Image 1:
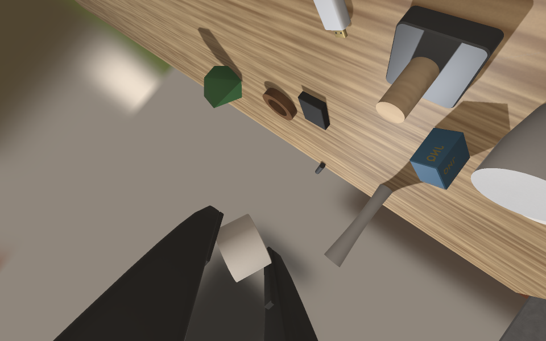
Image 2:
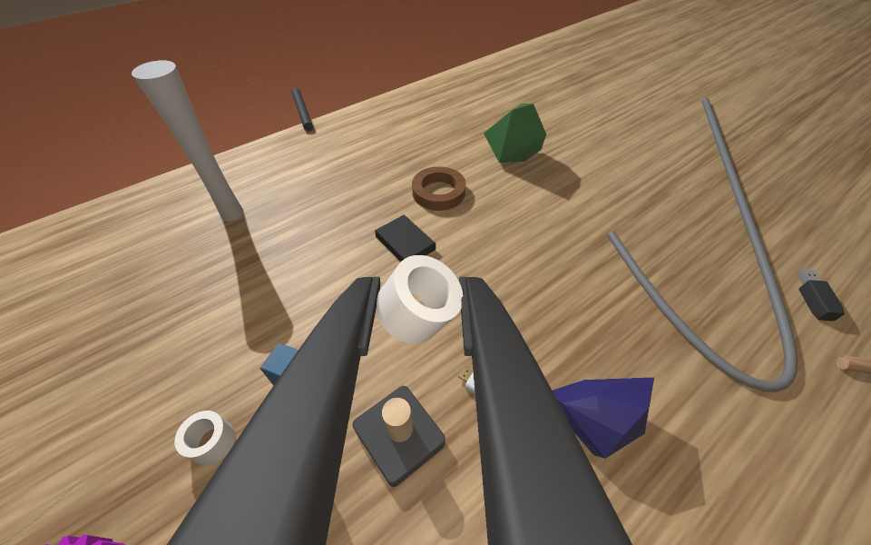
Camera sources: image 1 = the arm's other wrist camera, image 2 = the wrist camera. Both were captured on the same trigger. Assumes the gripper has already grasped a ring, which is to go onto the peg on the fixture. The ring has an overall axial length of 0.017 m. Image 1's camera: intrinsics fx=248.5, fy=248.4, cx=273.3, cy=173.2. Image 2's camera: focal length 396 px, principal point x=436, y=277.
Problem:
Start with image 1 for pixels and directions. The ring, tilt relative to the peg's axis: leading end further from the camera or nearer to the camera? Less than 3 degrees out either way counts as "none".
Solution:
Further
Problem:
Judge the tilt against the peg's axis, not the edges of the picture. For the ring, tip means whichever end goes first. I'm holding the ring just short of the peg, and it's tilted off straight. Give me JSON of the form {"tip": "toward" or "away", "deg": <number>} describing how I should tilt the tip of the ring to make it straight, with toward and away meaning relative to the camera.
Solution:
{"tip": "toward", "deg": 14}
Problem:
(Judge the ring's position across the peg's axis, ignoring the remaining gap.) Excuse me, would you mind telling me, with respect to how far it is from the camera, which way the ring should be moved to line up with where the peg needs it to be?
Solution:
Nearer the camera
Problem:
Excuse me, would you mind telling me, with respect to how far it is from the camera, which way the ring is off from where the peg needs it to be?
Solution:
Too far from the camera
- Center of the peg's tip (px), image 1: x=389, y=112
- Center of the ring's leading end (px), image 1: x=259, y=237
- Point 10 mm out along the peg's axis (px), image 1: x=377, y=129
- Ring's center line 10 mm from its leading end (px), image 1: x=239, y=248
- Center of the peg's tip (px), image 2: x=396, y=411
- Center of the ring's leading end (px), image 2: x=408, y=311
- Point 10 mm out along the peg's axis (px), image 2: x=394, y=404
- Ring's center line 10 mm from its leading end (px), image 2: x=420, y=297
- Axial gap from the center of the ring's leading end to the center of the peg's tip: 82.5 mm
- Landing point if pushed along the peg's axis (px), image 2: x=417, y=400
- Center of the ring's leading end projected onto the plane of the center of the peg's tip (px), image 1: x=367, y=99
